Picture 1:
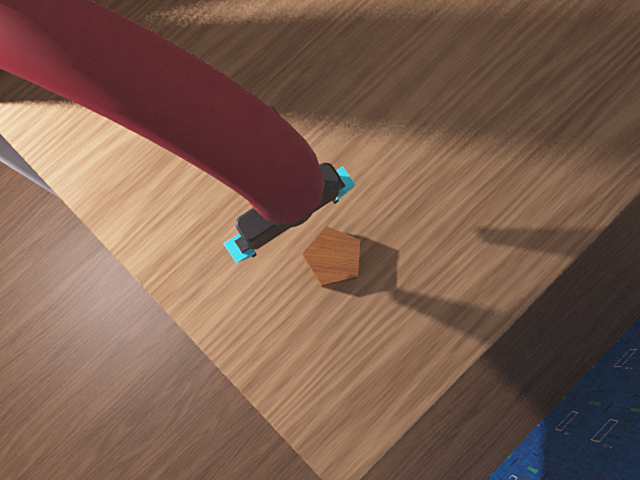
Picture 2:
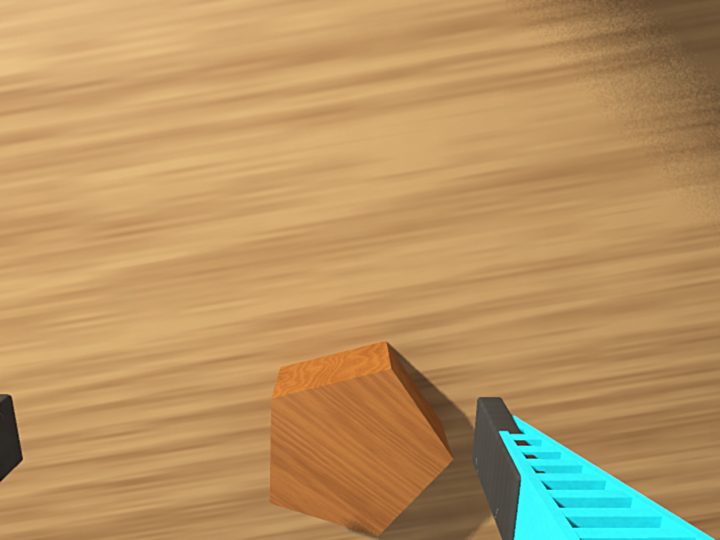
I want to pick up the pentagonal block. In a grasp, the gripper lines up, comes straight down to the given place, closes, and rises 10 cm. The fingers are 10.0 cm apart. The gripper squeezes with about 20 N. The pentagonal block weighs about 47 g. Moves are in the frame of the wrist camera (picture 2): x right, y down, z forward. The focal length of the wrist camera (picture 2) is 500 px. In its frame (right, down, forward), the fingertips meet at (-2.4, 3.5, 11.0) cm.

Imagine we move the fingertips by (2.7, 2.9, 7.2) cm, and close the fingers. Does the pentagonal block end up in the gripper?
Yes.

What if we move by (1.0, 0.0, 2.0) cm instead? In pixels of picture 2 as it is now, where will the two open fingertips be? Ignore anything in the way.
(111, 402) and (494, 404)

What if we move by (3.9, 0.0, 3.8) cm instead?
(240, 386) and (575, 388)
